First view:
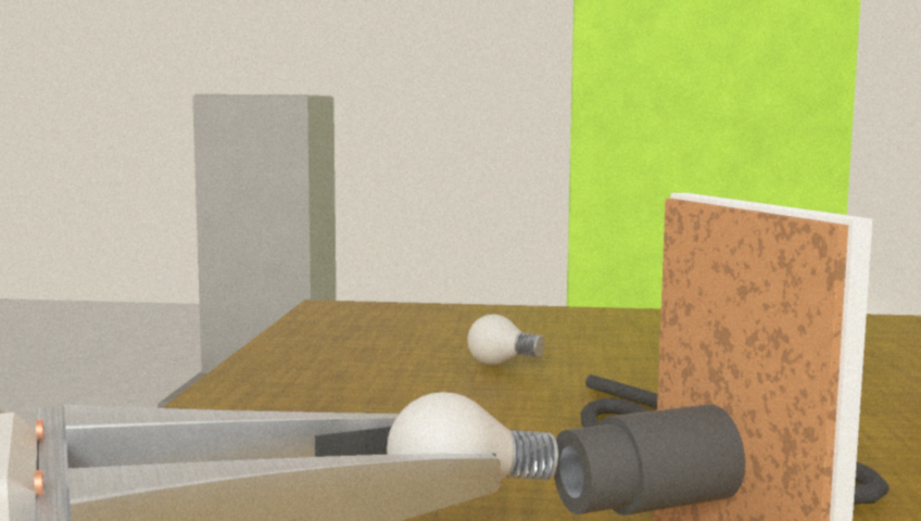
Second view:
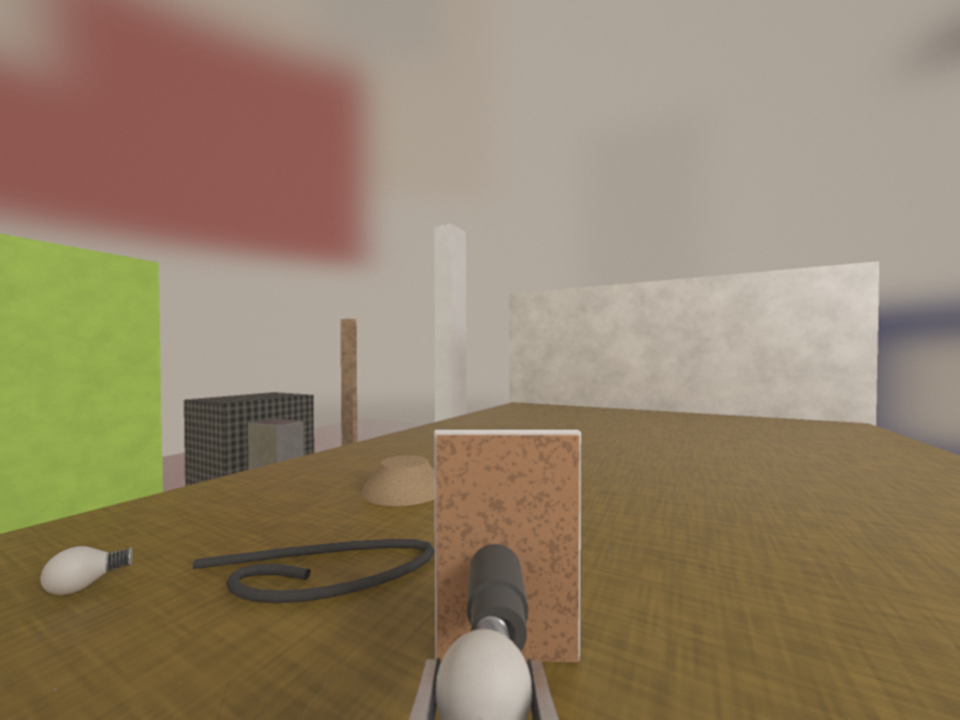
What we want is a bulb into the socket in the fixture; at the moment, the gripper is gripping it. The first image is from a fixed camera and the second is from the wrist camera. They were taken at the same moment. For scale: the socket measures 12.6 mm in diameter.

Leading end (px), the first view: [549, 456]
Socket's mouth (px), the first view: [571, 472]
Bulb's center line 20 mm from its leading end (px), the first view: [473, 451]
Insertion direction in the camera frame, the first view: [0.93, -0.05, 0.37]
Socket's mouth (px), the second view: [498, 634]
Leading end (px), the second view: [491, 633]
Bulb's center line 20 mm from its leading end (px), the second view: [486, 669]
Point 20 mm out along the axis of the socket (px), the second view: [501, 680]
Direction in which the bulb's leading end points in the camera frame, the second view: [0.12, 0.14, 0.98]
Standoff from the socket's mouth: 4.8 mm
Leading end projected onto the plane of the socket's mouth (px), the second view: [491, 624]
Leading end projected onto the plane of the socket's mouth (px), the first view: [566, 454]
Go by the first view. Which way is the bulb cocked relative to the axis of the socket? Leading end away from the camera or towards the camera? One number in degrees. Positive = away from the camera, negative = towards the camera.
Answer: -2
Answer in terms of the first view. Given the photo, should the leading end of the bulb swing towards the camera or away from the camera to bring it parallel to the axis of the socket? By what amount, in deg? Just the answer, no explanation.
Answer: 2° away
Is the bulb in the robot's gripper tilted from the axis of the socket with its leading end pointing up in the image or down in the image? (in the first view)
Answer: Down
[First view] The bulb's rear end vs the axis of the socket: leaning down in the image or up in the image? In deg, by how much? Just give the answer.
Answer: 11° up
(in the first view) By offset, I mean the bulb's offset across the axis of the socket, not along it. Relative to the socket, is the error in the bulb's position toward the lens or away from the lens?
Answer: Away from the lens
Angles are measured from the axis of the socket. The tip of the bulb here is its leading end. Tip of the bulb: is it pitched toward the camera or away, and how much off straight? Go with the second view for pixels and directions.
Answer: Away, 10°
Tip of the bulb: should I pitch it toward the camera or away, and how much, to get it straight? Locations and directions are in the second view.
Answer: Toward, 10°
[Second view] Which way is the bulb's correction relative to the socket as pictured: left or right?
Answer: Right
